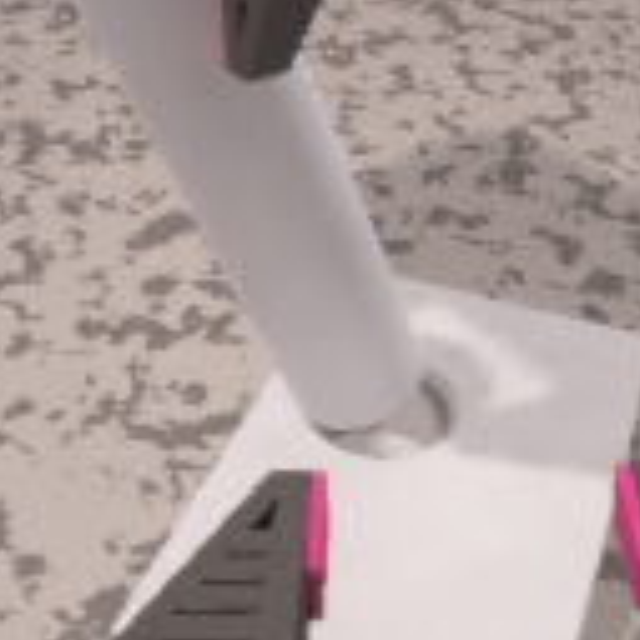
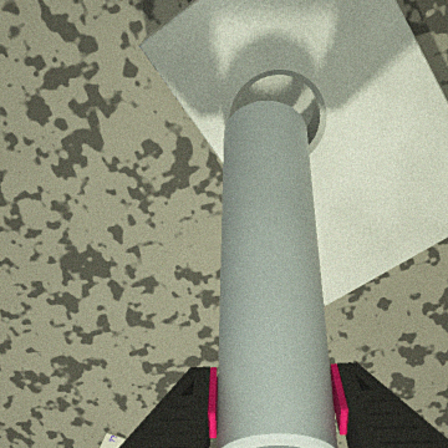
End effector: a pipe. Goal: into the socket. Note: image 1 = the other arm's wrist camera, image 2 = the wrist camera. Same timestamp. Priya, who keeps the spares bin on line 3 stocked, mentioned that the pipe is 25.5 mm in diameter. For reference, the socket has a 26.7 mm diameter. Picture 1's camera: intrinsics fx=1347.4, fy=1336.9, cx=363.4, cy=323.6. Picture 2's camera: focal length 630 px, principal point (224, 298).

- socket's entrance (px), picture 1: (381, 404)
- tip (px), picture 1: (356, 372)
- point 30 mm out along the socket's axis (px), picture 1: (392, 274)
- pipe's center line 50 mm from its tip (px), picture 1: (270, 190)
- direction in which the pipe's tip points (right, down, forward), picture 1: [0.27, 0.61, 0.75]
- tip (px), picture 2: (265, 135)
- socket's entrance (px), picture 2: (277, 120)
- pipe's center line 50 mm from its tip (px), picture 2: (269, 261)
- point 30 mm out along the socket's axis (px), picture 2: (284, 148)
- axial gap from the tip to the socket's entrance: 6.3 mm
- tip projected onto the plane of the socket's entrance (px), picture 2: (264, 130)
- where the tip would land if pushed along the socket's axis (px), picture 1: (355, 398)
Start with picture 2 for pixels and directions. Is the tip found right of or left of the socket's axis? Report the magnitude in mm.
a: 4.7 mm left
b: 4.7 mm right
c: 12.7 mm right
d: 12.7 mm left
a
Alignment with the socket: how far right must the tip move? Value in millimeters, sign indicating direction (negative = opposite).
4.7
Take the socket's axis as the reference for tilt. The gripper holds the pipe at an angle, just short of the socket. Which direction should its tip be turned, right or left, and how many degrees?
Left, 5 degrees
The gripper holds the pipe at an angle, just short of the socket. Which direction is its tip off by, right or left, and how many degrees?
Right, 5 degrees
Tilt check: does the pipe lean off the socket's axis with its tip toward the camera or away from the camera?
toward
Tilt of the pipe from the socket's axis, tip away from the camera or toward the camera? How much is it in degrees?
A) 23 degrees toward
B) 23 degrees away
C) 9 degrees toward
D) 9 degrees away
A
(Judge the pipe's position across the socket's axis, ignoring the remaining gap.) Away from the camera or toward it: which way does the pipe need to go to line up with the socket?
toward
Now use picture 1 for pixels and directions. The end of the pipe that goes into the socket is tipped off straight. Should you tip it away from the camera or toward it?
toward
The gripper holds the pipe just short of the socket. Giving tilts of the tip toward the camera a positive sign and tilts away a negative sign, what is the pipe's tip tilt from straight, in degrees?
-15°
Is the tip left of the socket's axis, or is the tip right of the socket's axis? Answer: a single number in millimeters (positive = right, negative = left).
-5.0
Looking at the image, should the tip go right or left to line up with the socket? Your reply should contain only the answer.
right
